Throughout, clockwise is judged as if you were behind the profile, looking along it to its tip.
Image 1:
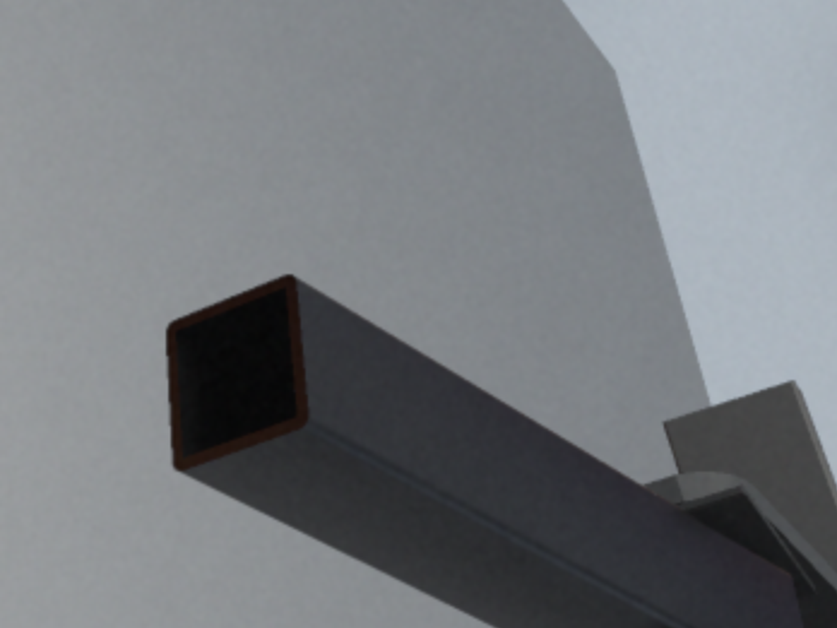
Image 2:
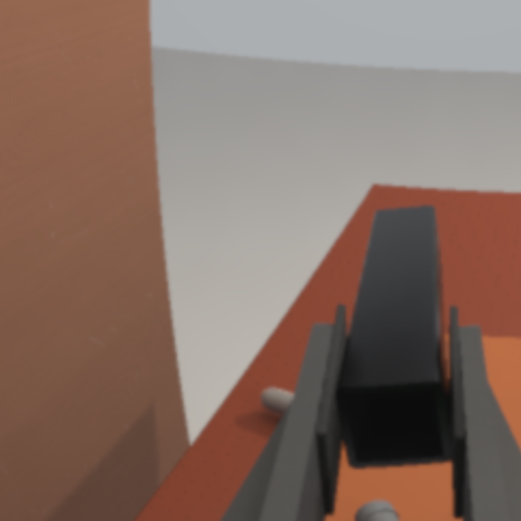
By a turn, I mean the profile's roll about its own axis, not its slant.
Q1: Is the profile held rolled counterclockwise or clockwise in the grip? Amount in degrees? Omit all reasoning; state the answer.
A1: Counterclockwise, 7 deg
